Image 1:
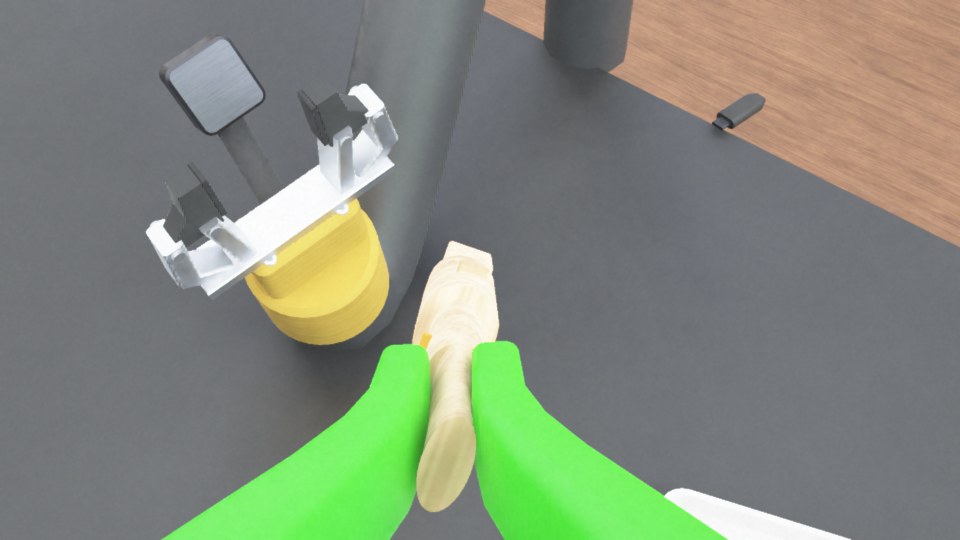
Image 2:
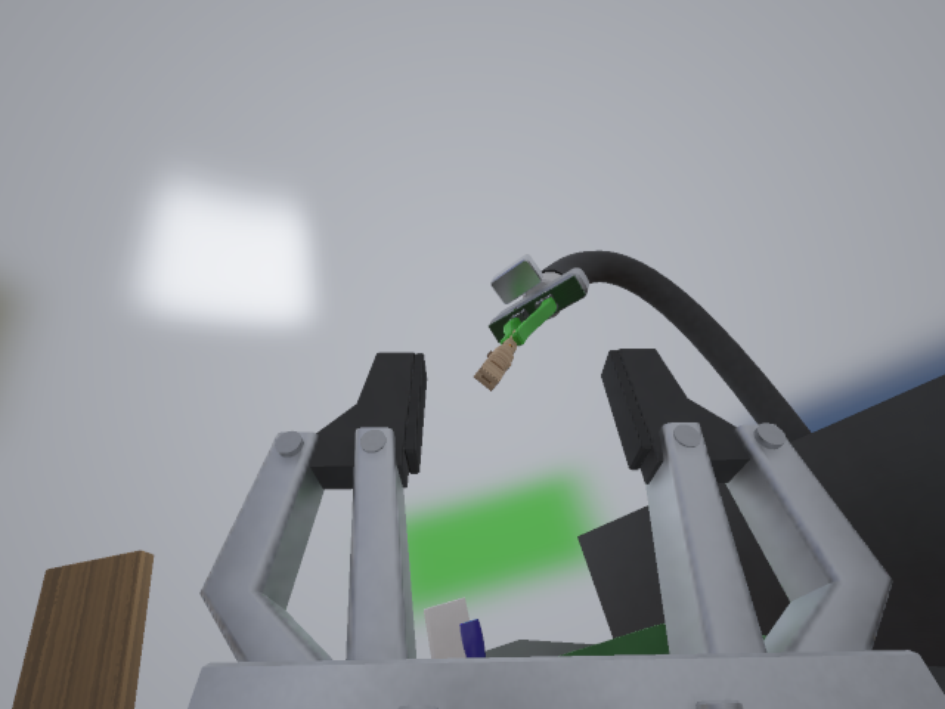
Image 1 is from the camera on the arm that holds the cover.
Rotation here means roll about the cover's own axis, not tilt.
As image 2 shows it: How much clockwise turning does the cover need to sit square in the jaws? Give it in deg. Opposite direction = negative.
21

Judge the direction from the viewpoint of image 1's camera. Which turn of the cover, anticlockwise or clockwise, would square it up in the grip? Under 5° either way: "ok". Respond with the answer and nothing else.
anticlockwise
